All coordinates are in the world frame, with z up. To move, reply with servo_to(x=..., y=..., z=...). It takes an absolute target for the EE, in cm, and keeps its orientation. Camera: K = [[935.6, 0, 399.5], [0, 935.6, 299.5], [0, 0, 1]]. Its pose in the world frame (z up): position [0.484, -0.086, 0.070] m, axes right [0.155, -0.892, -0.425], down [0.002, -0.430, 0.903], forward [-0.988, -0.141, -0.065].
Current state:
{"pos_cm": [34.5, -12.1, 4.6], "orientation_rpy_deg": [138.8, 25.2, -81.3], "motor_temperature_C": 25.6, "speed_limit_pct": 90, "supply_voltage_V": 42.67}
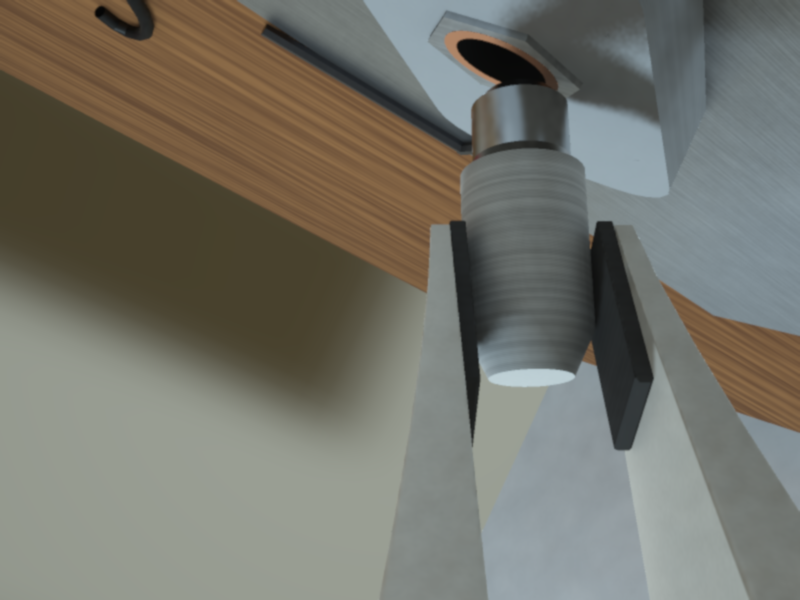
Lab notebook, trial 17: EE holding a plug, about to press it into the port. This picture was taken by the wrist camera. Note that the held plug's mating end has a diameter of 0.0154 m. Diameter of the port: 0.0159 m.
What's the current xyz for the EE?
[34.5, -12.1, 4.6]

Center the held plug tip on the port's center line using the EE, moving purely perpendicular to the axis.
servo_to(x=34.4, y=-11.6, z=4.6)

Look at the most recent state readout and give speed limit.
90%
